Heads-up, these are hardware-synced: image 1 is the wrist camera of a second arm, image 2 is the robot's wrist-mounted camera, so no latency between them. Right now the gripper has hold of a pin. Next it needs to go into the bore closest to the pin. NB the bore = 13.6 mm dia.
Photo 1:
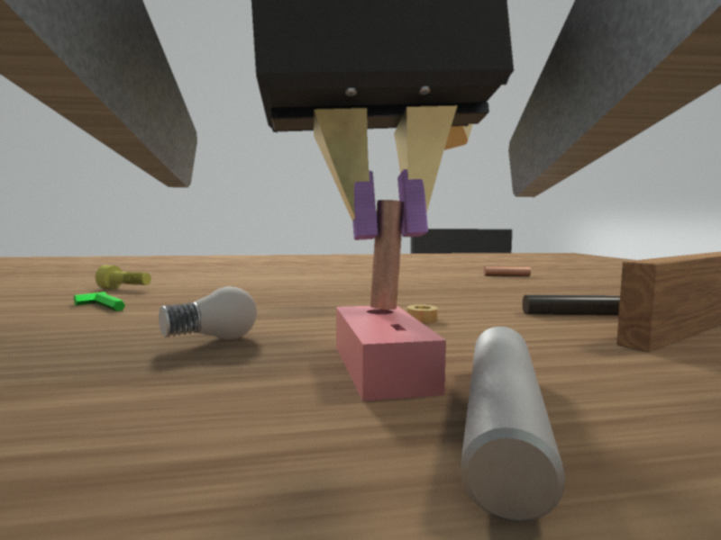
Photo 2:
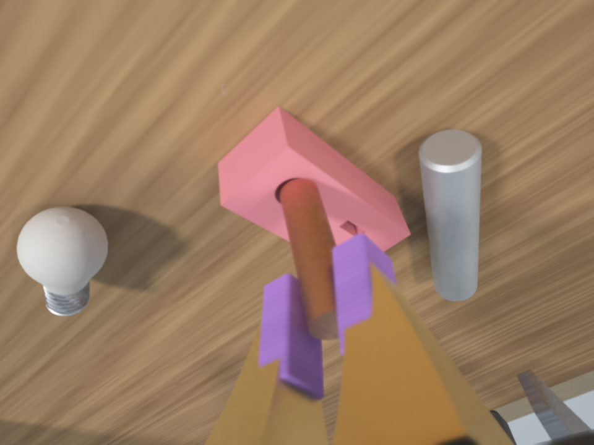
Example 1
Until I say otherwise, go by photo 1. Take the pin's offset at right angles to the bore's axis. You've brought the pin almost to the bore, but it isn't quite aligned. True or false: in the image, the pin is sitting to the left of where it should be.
False
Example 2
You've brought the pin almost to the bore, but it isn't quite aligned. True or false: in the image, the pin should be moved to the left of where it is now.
True
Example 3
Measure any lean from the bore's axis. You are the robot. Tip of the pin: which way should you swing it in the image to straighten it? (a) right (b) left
a
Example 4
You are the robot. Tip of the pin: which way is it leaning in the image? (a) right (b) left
b
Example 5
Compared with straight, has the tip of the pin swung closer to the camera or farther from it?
closer
